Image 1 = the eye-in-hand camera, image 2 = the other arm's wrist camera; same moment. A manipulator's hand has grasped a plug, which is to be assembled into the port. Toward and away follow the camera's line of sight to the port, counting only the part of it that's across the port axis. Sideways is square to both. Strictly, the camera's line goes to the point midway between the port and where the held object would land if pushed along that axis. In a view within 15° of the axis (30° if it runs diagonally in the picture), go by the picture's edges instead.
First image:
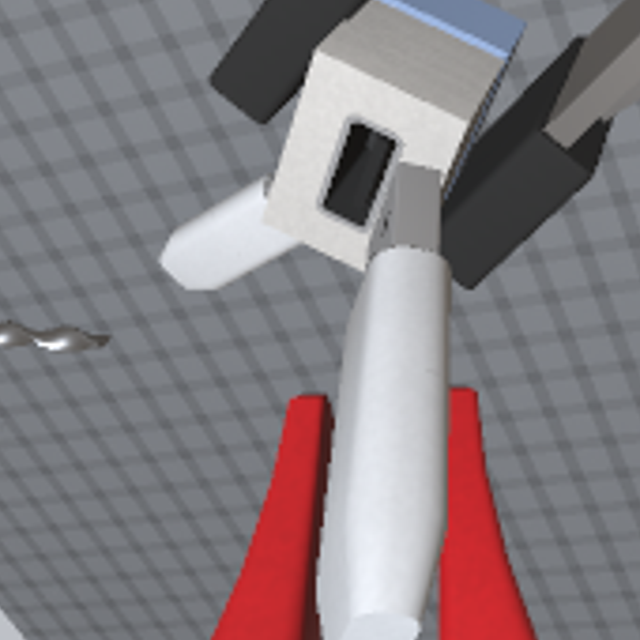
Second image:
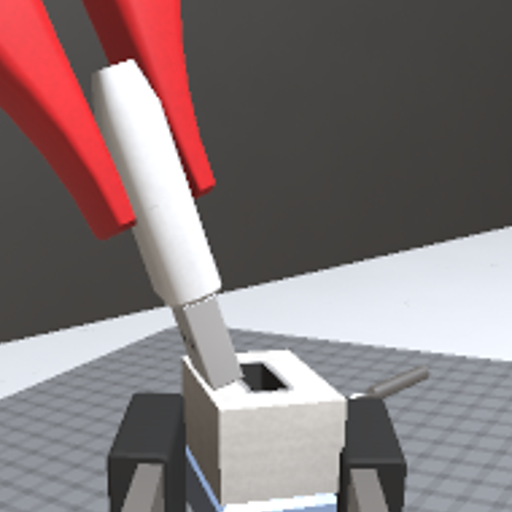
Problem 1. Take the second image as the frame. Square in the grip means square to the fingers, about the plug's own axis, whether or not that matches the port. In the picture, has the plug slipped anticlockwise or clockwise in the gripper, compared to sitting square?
clockwise
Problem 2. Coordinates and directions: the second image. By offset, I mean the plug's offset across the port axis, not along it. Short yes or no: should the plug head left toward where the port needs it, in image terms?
No
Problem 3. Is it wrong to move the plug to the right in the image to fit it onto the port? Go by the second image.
No
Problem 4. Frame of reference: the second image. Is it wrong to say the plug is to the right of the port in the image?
Yes
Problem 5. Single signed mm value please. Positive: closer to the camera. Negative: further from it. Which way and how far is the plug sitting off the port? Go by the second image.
1
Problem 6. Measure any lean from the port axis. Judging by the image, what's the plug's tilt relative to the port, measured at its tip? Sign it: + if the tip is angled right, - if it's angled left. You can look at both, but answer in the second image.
19°
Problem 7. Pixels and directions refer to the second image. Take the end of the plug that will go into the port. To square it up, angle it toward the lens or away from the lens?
Toward the lens
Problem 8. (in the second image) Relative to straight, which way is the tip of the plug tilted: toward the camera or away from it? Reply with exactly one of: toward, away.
away
